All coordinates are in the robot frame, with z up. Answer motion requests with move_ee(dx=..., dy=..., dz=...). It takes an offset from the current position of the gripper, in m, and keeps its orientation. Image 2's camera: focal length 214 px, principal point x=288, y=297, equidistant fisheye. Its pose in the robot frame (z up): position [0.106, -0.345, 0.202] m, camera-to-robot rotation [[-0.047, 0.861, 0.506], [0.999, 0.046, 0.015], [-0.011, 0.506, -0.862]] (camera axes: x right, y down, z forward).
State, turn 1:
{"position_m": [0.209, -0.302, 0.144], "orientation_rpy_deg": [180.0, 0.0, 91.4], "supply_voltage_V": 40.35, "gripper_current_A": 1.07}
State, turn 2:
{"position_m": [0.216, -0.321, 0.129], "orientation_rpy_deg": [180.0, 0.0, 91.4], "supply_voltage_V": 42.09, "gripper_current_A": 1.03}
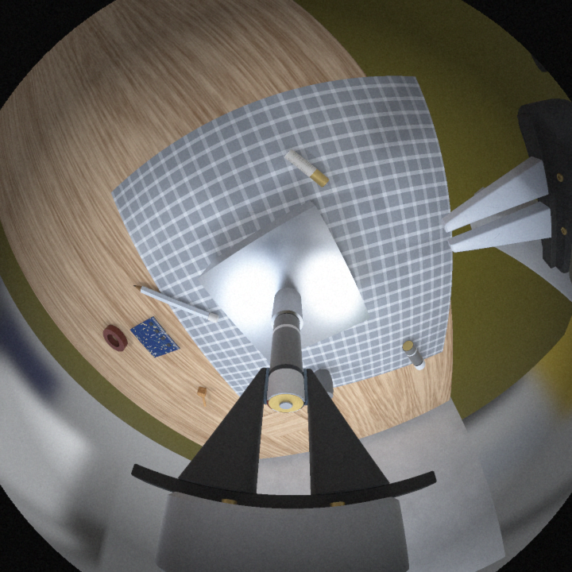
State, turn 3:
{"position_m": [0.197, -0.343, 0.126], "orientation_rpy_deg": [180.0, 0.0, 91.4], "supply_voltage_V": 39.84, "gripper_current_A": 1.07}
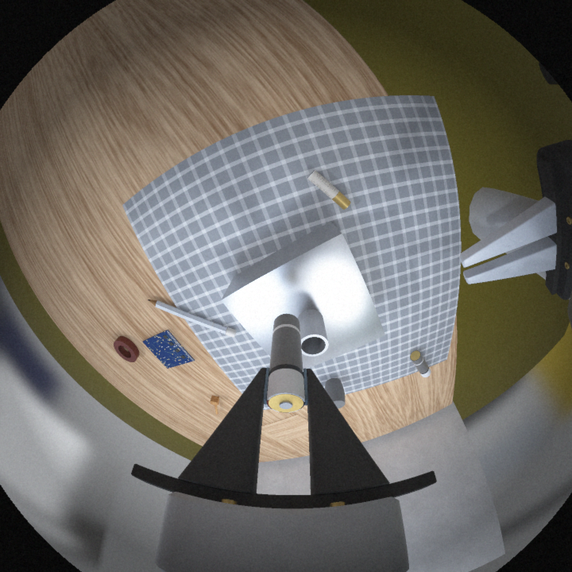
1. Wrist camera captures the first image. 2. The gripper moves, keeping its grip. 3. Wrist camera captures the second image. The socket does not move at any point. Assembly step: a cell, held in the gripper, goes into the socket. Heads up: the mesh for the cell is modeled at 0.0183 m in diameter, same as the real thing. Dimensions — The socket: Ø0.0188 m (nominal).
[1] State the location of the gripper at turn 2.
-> [0.216, -0.321, 0.129]
